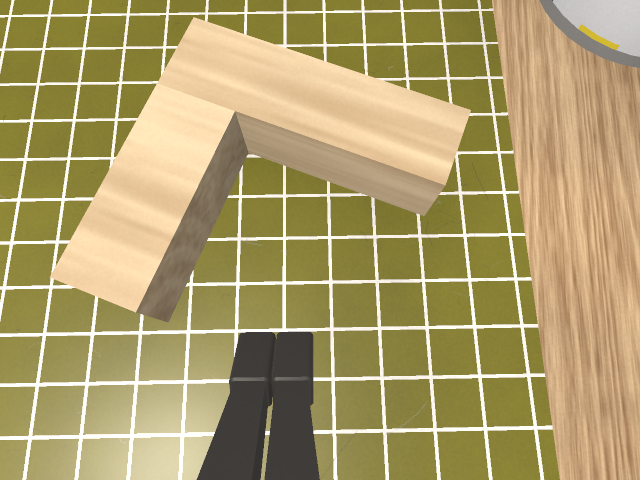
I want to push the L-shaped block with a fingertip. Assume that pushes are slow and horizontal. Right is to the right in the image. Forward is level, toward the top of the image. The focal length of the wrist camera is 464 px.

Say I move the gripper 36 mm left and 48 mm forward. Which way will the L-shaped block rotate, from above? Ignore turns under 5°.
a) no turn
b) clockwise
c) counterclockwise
b

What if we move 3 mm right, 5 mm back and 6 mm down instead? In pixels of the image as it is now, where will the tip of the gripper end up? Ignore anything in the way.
(290, 365)

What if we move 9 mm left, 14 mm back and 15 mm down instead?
(244, 403)

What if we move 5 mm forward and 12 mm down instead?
(281, 329)

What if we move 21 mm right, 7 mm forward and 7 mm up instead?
(364, 311)

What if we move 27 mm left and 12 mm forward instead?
(168, 293)
